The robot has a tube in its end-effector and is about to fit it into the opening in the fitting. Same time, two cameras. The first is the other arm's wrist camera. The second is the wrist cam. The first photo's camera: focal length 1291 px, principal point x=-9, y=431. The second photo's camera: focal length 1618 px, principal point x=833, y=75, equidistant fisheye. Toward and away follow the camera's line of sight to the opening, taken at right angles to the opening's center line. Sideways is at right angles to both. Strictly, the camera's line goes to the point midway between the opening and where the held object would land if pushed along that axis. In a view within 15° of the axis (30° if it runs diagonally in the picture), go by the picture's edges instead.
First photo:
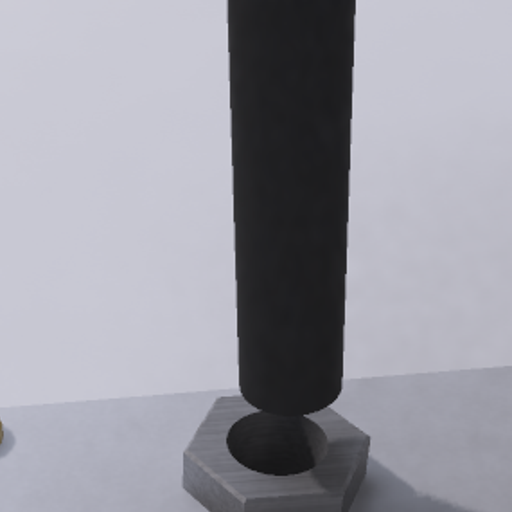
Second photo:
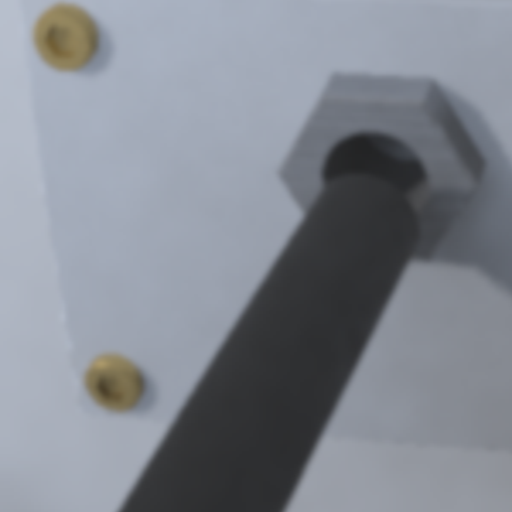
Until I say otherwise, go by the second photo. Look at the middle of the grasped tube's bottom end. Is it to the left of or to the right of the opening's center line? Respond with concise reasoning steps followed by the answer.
Tip at x=365, y=224, opening at x=375, y=181
Gap along the axis ≈ 8.0 mm
Pushed straight in, it lands at x=383, y=184
Its miss has a component of 8.9 px to the right
Scale that way ≈ 10.47 px/mm
Offset = 8.9 / 10.47 = 0.9 mm
=> right
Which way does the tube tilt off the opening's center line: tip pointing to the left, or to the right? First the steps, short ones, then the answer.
Tip at x=365, y=224
30 mm back along its center line: x=258, y=413
If it were straight, that would be at x=283, y=415
The difference has a component of 23.7 px to the left
At about 13.28 px/mm, that's 23.7 / 13.28 = 1.8 mm
Its tail end leans asin(1.8 / 30) = 3° that way, so its tip points to the right
=> right
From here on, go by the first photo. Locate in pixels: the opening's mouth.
x=277, y=442
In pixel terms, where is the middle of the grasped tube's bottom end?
x=290, y=383
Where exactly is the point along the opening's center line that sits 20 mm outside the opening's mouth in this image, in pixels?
x=289, y=284
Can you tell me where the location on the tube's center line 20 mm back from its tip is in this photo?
x=290, y=214
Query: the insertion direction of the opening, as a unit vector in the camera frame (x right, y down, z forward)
[0.08, 0.76, 0.64]
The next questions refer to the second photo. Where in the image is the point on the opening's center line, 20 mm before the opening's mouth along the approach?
x=326, y=289
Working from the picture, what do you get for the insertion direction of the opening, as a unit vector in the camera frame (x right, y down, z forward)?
[-0.04, -0.39, 0.92]
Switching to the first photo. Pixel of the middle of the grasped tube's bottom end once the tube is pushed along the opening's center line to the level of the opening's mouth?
x=285, y=442
